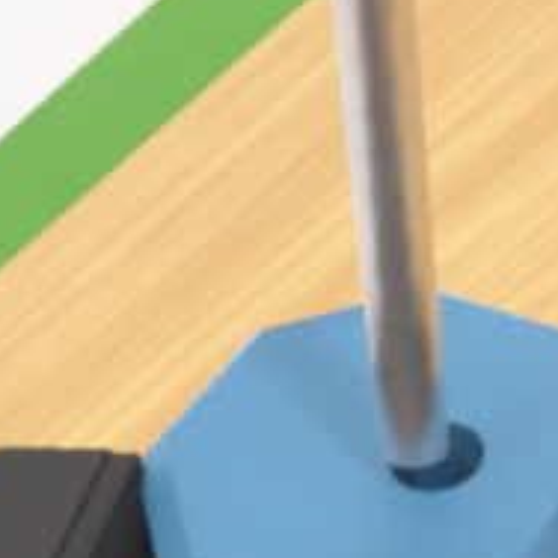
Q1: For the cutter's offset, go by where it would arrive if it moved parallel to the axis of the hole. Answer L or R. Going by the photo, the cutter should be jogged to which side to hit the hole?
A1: R
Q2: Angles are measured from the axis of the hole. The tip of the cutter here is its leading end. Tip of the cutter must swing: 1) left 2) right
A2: 2
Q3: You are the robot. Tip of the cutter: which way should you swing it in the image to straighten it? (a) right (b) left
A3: a
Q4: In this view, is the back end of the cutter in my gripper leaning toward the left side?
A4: No
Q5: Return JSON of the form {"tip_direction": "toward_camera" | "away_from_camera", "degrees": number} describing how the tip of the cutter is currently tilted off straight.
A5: {"tip_direction": "toward_camera", "degrees": 12}
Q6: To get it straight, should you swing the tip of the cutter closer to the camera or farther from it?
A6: farther
